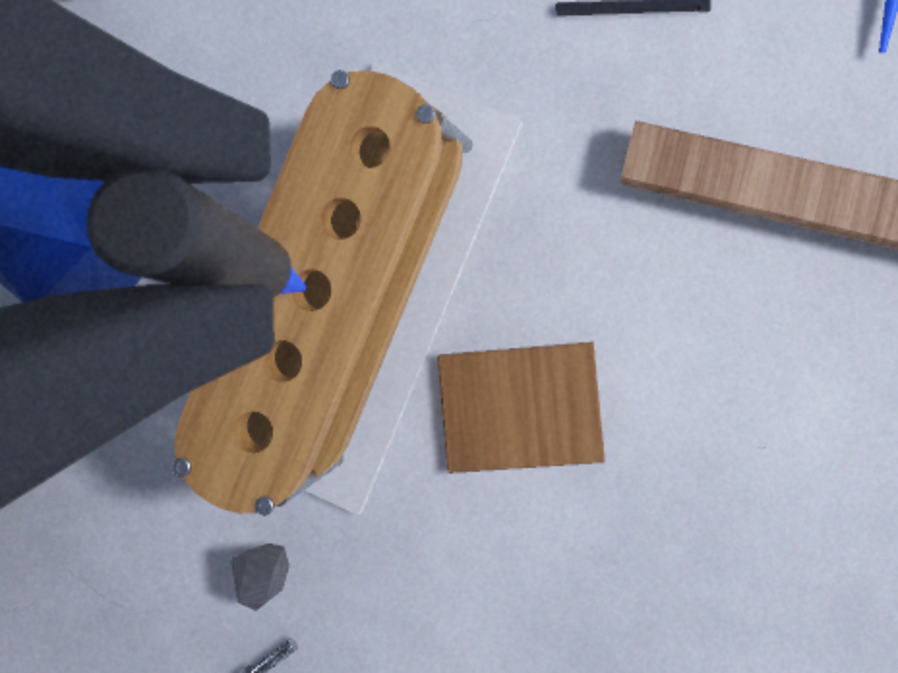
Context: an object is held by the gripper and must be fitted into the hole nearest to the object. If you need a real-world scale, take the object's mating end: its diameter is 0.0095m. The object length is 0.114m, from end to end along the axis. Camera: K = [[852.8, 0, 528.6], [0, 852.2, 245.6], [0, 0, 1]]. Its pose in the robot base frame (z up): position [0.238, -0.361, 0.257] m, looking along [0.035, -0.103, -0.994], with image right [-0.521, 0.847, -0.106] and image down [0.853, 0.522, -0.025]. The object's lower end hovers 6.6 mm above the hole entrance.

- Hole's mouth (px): (311,290)
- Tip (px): (302,287)
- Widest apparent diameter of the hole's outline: 42 px
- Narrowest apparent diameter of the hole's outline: 40 px
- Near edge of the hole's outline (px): (331,288)
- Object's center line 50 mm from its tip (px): (260,270)
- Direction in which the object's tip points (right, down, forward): [-0.11, 0.11, 0.99]
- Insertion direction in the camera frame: [0.11, 0.02, 0.99]
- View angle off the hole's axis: 20.5 deg
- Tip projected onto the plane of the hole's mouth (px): (312,287)

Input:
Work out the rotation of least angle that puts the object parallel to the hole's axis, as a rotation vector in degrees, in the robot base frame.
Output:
[8, 11, 0]

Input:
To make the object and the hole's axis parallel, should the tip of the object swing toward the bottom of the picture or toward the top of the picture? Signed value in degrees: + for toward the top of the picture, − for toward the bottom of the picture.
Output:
+4.1

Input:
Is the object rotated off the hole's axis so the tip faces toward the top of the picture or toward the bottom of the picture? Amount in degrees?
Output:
Down, 4.1 deg

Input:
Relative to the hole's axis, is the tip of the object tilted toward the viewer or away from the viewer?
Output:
Away

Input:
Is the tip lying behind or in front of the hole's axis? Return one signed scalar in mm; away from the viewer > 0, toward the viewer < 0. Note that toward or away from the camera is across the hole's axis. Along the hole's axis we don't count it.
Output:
0

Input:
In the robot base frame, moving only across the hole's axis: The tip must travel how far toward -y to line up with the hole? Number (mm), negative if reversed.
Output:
0

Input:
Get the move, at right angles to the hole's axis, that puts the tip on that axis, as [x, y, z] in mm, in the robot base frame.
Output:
[0.7, 0.2, 0.0]
